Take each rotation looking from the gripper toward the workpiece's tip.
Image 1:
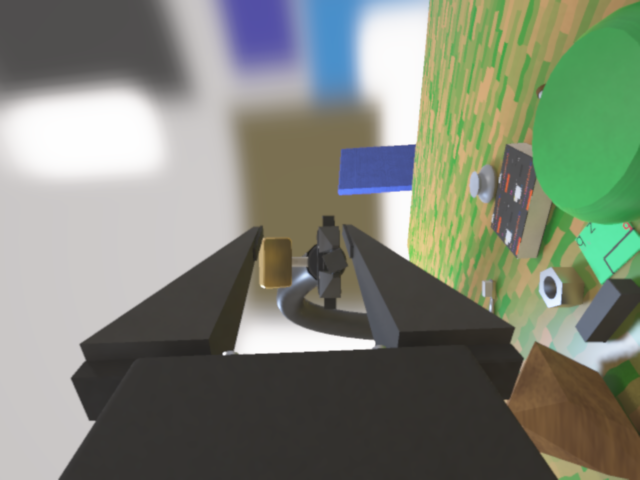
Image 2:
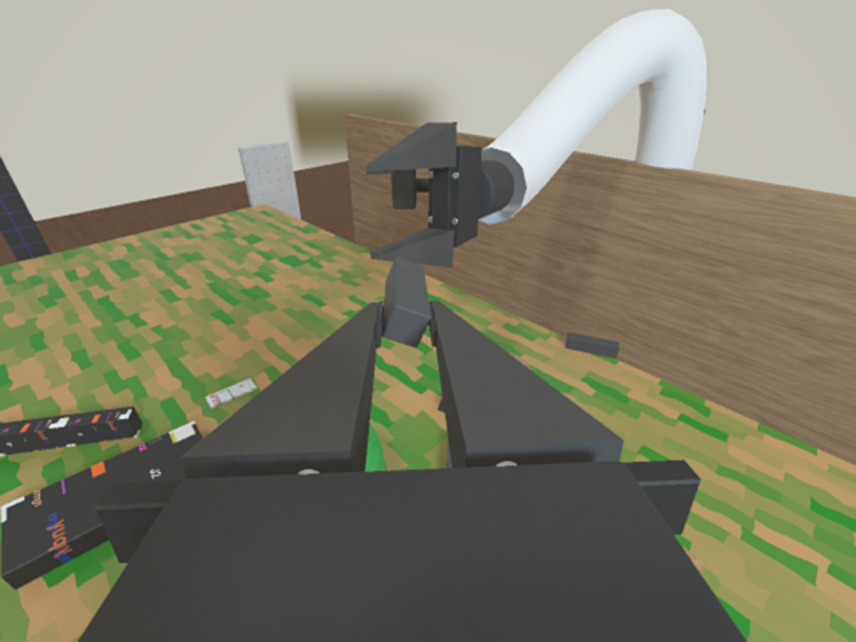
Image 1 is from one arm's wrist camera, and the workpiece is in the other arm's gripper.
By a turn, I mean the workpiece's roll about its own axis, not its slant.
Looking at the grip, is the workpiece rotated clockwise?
Yes

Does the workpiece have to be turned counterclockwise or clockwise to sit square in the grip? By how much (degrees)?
Counterclockwise, 23°
